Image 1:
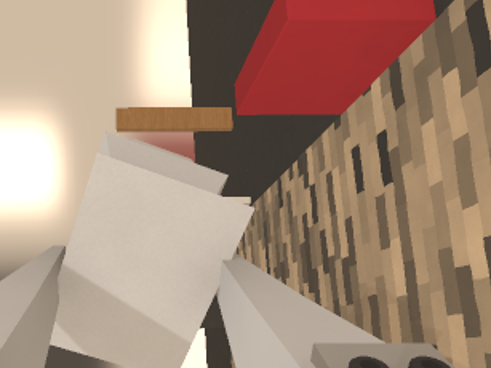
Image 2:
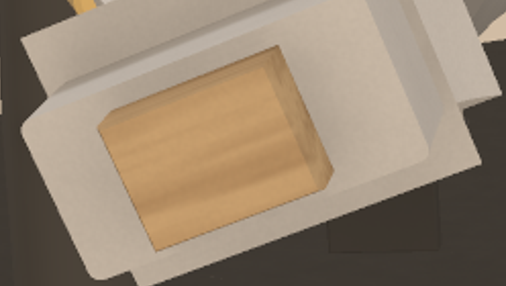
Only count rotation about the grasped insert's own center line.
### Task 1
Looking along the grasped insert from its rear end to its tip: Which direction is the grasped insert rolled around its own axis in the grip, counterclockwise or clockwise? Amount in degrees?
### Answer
19° clockwise
